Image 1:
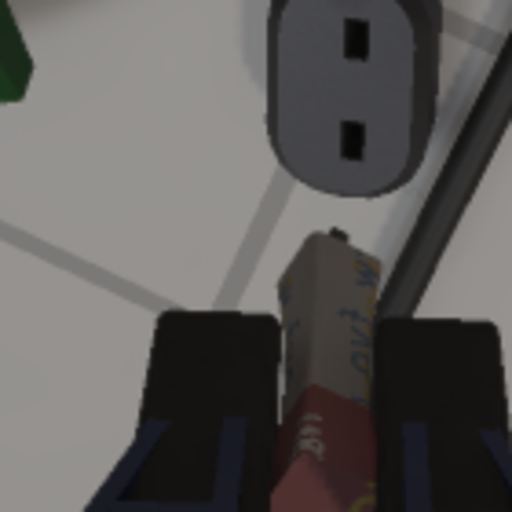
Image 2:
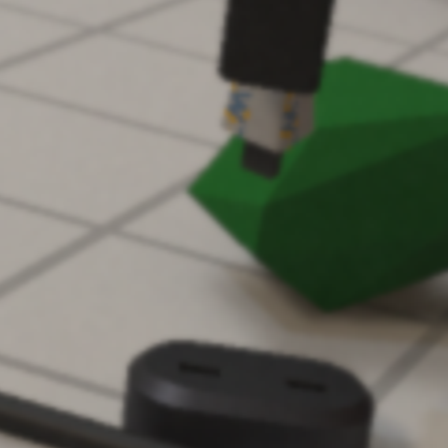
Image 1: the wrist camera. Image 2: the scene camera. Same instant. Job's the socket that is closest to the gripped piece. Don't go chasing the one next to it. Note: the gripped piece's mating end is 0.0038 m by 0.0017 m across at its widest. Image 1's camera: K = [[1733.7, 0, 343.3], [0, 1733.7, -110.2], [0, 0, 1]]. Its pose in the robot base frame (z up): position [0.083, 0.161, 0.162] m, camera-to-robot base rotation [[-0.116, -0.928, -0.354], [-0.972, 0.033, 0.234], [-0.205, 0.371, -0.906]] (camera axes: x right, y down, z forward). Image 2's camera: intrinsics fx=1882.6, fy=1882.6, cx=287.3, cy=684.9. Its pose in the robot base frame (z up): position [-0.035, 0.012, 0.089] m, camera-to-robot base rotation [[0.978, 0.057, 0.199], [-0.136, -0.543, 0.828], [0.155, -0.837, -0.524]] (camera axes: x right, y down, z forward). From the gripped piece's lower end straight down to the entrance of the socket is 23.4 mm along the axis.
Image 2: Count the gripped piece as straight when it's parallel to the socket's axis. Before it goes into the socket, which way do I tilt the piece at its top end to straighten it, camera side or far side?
Far side
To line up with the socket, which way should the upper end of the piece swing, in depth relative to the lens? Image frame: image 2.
Away from the lens
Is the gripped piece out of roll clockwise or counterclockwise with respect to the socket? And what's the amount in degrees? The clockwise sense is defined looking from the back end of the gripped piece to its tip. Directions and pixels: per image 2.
27.4° clockwise
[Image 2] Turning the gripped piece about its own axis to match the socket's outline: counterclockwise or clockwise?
counterclockwise
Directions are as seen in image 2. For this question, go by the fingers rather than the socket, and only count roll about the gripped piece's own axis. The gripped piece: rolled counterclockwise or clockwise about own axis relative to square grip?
clockwise
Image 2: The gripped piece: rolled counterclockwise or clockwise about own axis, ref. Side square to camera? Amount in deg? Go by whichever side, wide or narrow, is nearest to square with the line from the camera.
Can't tell exactly from this view: probably between 42.0° clockwise and 4.0° counterclockwise. I'd look again from closer, or from another side.
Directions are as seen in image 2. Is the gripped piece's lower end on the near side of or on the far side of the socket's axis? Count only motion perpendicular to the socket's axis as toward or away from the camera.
near side
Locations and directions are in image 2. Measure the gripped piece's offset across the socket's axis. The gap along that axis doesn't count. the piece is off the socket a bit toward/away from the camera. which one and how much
toward, 2.6 mm
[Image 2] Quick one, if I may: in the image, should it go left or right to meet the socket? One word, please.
left
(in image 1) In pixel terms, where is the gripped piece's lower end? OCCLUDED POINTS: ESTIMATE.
(330, 244)
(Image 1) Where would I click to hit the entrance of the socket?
(352, 140)
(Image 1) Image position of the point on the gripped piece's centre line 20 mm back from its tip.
(325, 386)
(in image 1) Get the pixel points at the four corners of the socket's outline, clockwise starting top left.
(343, 121), (363, 124), (362, 160), (341, 157)
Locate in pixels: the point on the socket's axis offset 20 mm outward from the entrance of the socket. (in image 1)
(309, 248)
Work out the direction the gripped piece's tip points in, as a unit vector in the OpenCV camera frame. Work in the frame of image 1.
[0.01, -0.38, 0.93]
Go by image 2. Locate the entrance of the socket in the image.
(201, 369)
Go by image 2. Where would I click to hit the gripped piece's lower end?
(259, 171)
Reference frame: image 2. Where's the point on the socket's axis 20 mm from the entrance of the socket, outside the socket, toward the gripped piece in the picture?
(226, 191)
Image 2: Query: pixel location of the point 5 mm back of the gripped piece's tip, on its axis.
(267, 126)
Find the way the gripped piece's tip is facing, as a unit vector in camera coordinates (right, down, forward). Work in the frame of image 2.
[-0.16, 0.72, 0.68]
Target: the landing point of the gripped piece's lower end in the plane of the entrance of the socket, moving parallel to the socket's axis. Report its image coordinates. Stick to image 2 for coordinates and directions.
(228, 382)
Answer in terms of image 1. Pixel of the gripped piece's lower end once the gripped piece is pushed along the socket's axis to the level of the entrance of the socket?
(378, 118)
